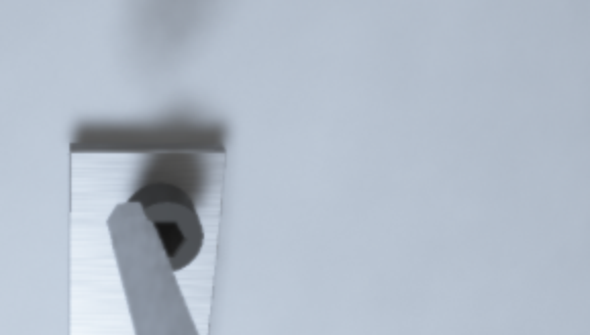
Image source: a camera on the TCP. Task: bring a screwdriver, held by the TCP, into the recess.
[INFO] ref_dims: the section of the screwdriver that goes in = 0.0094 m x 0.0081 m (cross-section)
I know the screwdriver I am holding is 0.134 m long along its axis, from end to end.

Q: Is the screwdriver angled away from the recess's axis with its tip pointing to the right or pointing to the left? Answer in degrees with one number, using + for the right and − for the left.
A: -2.9
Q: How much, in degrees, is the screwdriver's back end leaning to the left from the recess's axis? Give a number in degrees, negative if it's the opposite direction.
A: -2.9
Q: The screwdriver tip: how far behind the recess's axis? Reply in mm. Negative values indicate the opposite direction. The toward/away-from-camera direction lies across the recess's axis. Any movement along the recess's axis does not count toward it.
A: -13.4
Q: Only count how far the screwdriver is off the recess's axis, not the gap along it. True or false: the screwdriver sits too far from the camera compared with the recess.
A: False
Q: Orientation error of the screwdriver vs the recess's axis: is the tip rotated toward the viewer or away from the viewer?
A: away
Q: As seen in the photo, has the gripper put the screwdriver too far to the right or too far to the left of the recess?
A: It has put it too far to the left.
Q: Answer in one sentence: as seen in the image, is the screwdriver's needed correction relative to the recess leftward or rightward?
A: Its needed correction is rightward.
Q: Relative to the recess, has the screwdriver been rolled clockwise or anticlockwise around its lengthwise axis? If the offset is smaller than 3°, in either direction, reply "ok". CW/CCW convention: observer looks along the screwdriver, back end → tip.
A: ok
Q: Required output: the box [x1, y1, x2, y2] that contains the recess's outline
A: [145, 222, 184, 255]
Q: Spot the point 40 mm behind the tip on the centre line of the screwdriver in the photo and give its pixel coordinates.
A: [158, 309]
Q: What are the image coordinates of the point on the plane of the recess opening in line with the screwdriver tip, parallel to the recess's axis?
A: [122, 195]
